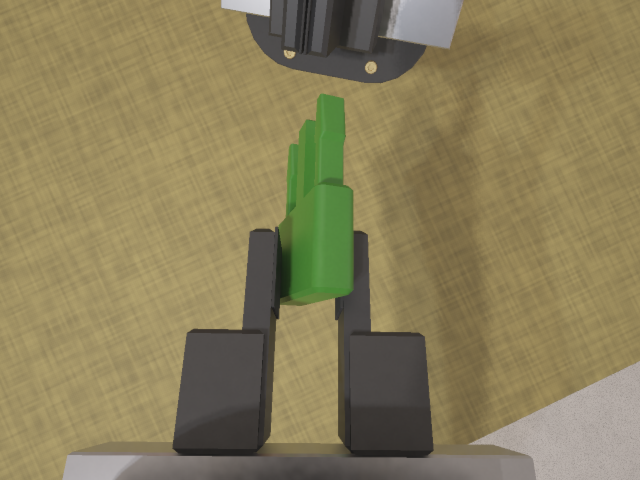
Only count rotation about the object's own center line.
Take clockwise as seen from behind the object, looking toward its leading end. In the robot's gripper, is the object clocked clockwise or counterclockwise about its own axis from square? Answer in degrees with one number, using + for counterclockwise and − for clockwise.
-17

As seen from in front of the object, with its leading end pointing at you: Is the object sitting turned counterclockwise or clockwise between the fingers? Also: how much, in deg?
counterclockwise, 17°

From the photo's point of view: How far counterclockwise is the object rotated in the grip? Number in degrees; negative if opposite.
-17
